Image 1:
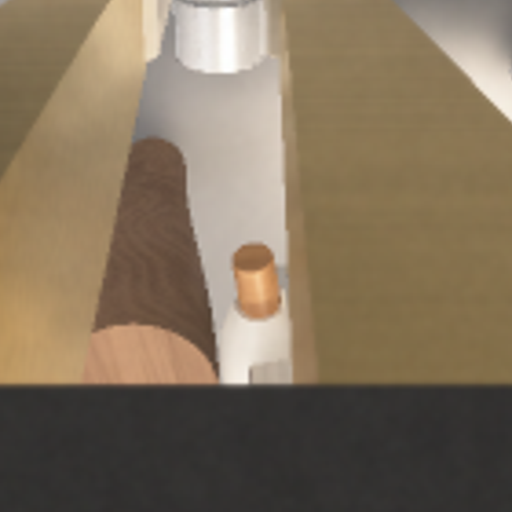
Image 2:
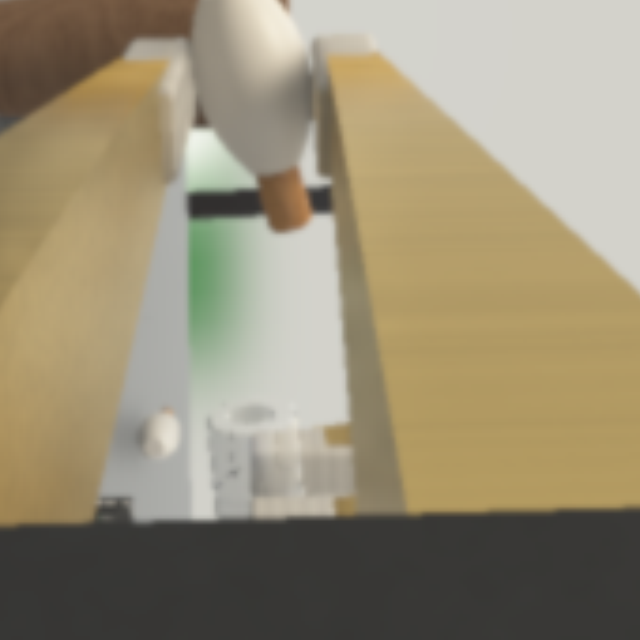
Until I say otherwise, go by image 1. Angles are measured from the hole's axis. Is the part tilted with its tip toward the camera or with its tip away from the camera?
It's tilted 9° with its tip toward the camera.
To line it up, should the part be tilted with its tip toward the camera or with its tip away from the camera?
Tilt it 9° with its tip away from the camera.
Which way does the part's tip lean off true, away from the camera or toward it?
Toward
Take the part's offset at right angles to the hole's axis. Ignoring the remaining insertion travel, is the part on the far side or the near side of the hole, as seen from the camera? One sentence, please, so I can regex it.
It is on the near side.
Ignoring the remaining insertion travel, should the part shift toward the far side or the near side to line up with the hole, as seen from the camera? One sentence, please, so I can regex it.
It should shift toward the far side.
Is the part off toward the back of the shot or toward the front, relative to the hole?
Toward the front
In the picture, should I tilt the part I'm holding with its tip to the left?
No
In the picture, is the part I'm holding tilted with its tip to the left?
Yes
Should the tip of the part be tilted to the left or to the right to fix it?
The tip should be tilted to the right.
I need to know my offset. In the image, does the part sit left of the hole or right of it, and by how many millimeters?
Right of it, 4.2 mm
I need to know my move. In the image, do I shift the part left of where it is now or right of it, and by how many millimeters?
Left of it, 4.2 mm
